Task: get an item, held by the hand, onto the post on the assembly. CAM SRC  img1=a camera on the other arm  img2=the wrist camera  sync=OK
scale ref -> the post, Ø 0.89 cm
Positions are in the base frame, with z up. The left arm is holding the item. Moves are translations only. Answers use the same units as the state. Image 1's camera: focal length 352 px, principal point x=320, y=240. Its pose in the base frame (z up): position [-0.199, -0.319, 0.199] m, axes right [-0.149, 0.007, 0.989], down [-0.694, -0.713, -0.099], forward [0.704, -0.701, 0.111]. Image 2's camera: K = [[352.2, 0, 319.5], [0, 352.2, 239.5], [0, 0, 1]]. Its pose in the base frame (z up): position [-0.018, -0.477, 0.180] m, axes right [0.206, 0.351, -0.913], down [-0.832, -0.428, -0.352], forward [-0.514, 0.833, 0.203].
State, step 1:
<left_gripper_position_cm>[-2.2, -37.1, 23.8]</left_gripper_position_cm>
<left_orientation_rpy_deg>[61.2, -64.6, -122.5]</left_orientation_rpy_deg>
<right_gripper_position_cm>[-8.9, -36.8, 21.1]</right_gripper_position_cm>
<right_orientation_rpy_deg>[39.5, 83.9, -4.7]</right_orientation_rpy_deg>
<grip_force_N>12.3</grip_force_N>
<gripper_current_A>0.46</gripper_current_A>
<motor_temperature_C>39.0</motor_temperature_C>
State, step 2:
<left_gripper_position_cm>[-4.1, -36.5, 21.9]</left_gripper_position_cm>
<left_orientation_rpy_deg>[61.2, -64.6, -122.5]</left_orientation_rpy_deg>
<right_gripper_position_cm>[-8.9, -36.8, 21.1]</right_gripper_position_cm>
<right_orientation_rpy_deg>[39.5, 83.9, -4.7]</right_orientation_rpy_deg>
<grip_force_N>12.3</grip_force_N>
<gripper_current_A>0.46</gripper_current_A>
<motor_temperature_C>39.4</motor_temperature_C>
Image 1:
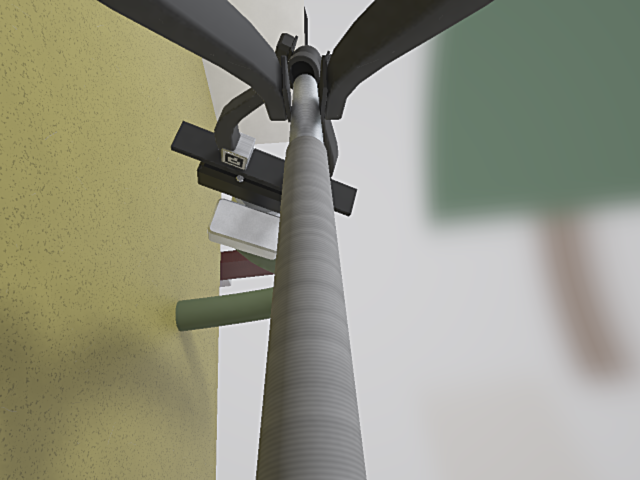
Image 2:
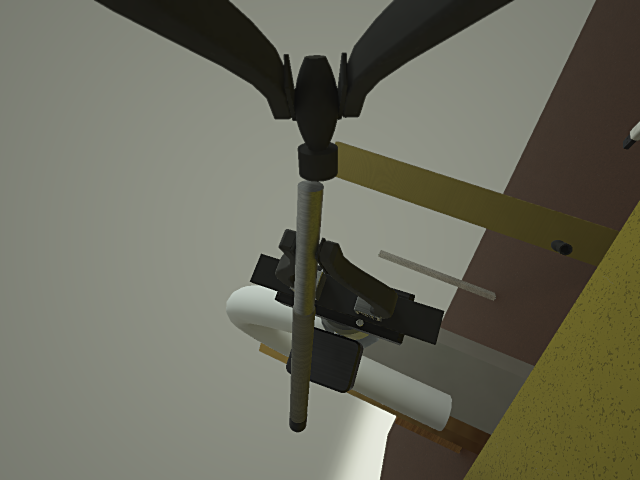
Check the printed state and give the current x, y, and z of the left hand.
[-4.1, -36.5, 21.9]
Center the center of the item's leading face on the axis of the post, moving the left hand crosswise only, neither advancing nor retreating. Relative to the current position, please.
[-0.1, -0.3, 0.1]
